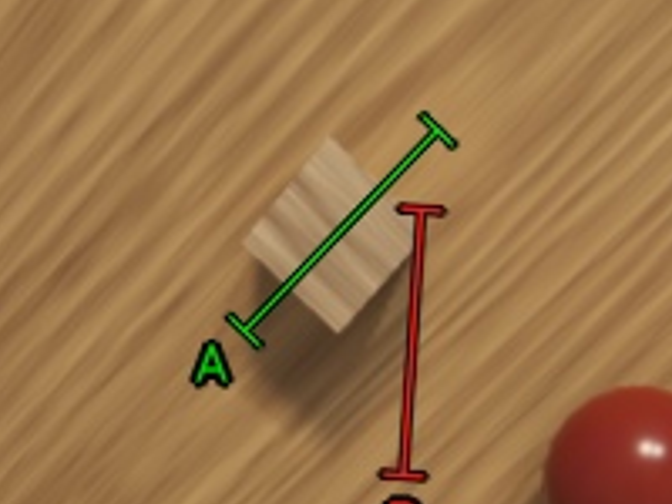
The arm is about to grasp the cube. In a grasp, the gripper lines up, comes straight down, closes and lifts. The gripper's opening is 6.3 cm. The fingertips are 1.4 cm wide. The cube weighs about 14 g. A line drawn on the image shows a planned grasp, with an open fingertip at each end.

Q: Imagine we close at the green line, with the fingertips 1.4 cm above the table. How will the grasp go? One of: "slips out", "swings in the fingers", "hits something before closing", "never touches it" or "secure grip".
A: secure grip
